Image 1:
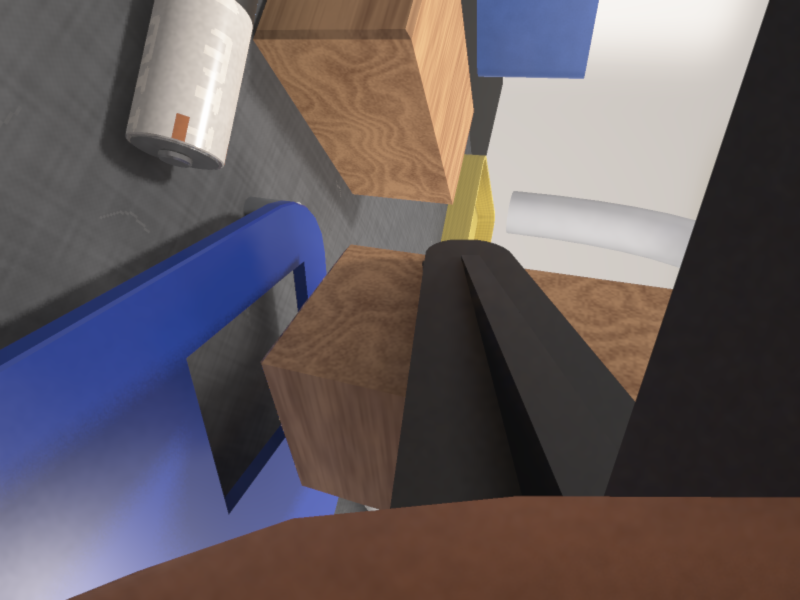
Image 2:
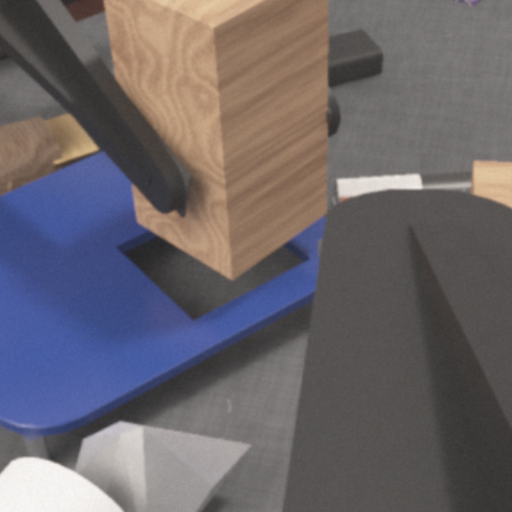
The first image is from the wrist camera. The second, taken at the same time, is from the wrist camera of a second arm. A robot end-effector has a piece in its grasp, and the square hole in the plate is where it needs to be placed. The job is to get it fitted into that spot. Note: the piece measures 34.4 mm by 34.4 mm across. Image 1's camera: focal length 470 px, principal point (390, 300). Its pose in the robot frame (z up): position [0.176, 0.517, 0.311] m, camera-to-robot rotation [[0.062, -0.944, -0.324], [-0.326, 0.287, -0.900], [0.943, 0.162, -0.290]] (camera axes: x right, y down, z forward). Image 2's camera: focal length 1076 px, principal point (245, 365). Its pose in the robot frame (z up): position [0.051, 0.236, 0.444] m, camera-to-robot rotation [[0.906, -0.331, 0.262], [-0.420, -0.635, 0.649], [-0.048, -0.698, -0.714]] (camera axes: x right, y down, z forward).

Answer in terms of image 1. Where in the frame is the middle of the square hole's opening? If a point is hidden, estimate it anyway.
(268, 380)
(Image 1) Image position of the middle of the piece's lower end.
(321, 361)
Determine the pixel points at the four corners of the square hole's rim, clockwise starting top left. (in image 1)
(186, 358), (304, 261), (317, 393), (228, 515)
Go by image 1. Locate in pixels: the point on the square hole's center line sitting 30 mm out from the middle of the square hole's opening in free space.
(408, 414)
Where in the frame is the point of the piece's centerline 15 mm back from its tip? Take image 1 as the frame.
(392, 377)
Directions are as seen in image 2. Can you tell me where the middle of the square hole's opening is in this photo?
(211, 252)
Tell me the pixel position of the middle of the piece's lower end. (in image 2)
(232, 221)
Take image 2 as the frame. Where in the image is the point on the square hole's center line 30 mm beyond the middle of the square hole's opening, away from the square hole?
(203, 158)
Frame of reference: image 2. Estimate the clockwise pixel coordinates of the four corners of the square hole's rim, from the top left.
(115, 246), (228, 192), (311, 259), (193, 320)
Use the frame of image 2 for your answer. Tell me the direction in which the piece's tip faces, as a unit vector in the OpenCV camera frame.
[0.05, 0.70, 0.71]
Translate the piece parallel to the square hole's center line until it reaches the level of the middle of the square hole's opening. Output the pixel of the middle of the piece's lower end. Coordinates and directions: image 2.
(234, 252)
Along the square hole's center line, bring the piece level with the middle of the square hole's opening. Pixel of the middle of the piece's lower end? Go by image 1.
(275, 351)
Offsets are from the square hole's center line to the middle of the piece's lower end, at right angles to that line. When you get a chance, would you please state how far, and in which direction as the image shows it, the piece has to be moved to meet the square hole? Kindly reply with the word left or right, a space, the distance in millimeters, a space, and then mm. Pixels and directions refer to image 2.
left 5.9 mm
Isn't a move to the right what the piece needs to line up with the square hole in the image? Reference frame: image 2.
No
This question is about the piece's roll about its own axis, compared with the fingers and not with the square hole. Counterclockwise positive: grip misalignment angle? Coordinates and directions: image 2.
+10°
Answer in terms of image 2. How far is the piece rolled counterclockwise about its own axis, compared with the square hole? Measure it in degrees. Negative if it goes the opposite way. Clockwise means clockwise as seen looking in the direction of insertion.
10
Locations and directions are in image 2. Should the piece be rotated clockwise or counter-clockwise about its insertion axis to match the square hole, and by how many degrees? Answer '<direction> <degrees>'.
clockwise 10
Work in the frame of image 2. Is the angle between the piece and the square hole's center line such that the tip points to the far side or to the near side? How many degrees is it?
0°
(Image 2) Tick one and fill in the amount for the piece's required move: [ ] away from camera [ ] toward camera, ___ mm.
Away from camera, 0.7 mm
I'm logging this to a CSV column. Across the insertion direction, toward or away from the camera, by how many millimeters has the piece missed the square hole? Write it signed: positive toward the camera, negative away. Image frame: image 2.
0.7
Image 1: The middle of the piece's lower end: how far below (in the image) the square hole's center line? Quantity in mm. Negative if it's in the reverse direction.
-6.0
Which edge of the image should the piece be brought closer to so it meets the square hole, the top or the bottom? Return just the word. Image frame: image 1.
bottom
